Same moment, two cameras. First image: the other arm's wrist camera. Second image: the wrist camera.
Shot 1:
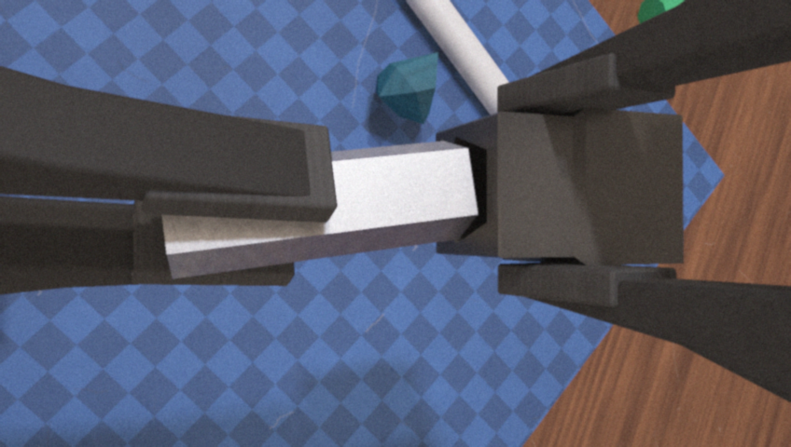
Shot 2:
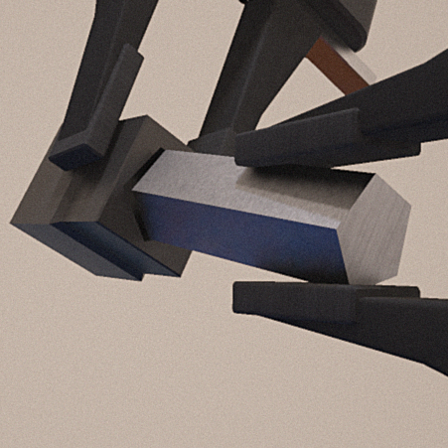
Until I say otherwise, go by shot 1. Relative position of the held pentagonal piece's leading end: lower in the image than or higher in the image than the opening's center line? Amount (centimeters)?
Higher, 0.02 cm
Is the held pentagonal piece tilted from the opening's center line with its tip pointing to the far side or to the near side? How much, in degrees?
Near side, 5°
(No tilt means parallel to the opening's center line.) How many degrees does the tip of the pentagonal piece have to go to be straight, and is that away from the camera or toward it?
5°, away from the camera
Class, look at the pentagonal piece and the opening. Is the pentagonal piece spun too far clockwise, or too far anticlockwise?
anticlockwise
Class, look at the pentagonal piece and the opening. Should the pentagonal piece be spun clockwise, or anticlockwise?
clockwise
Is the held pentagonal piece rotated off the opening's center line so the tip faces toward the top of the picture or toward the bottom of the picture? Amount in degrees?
Up, 8°
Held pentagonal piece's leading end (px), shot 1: [456, 187]
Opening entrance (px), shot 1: [464, 189]
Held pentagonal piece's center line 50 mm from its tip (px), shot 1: [173, 220]
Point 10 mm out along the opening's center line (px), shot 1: [414, 187]
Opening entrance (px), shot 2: [165, 197]
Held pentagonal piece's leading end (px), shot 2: [169, 196]
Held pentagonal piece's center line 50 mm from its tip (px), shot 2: [368, 234]
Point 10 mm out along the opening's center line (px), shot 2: [194, 196]
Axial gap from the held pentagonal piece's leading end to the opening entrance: 0.16 cm
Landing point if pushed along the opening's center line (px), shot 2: [164, 196]
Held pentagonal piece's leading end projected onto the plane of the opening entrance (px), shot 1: [464, 187]
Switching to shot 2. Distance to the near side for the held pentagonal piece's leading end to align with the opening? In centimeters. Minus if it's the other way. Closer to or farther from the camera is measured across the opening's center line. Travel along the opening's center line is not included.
-0.01
